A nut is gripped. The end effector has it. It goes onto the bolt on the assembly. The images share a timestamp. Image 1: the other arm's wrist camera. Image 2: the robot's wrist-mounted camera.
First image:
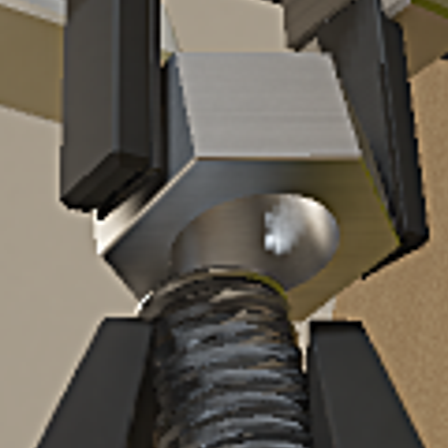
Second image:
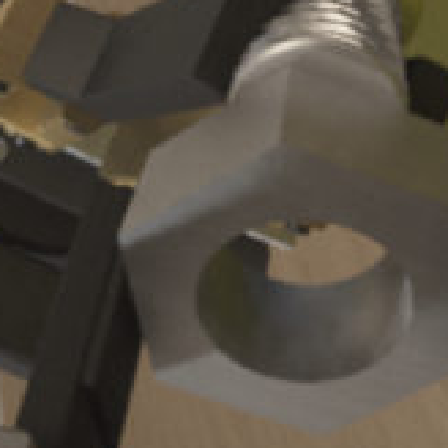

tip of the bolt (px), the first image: [210, 308]
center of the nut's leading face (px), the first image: [254, 250]
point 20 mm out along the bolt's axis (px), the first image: [186, 185]
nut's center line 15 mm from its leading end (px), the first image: [234, 157]
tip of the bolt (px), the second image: [317, 121]
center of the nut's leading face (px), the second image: [308, 213]
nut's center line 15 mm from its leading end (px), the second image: [304, 294]
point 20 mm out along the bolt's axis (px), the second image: [307, 227]
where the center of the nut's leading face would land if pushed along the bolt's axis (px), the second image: [308, 210]
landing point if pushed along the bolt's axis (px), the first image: [255, 254]

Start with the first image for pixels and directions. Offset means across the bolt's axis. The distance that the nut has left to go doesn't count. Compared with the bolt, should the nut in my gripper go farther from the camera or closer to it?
It should go farther from the camera.

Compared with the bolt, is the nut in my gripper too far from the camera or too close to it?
It's too close to the camera.

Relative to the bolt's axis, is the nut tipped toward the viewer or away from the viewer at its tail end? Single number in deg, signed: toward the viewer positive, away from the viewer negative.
-1

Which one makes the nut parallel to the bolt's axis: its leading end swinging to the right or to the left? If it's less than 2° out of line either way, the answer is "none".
none
